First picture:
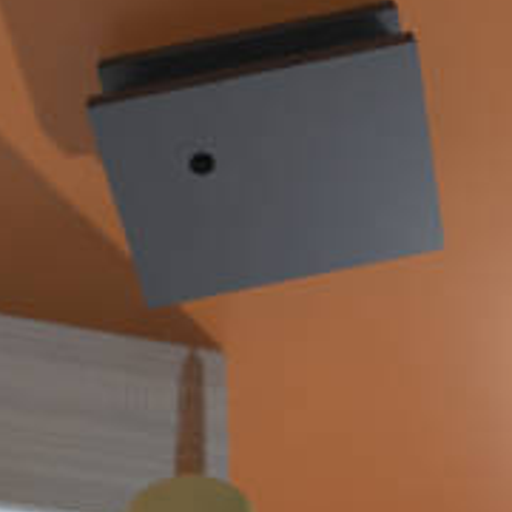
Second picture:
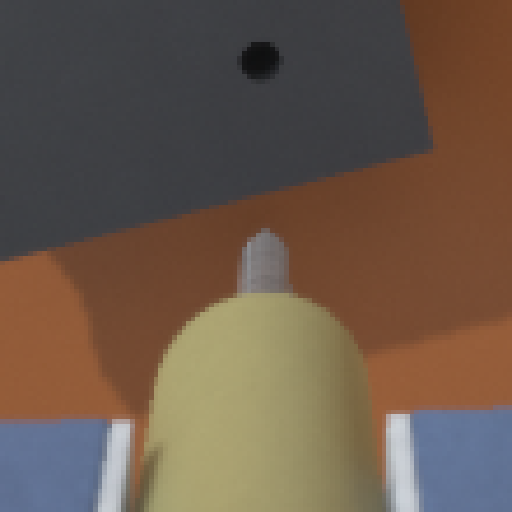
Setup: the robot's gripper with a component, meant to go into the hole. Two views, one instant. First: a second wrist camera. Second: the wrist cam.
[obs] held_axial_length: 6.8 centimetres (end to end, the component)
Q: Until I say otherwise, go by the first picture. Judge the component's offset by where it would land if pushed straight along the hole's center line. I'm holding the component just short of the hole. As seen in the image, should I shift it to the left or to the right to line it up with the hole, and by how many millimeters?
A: To the right, 1 mm

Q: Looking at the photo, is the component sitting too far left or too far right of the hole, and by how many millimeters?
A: Too far left, 1 mm
